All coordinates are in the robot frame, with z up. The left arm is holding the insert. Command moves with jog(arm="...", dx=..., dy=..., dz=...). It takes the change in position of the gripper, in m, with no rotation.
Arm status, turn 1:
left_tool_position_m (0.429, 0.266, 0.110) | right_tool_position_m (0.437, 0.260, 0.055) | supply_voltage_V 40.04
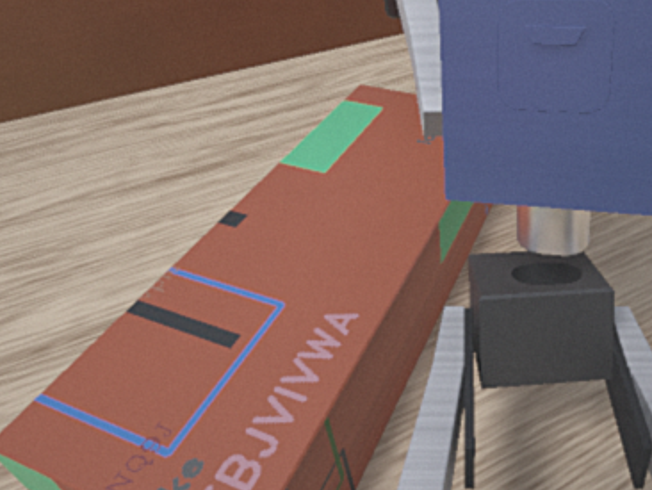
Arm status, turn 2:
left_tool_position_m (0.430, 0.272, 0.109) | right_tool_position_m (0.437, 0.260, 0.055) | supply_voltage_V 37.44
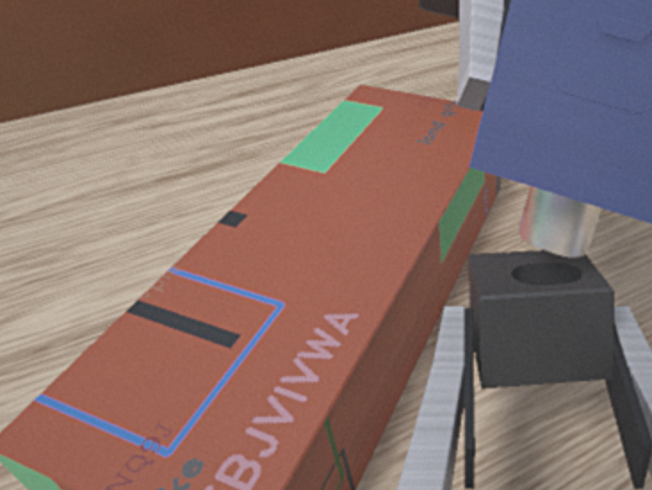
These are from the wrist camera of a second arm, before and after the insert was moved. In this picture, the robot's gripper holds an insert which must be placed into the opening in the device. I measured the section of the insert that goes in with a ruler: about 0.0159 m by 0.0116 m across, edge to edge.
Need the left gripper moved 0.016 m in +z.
jog(arm="left", dx=0.000, dy=0.000, dz=0.016)

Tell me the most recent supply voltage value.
37.44 V

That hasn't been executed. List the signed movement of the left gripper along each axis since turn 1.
(0.001, 0.006, -0.001)
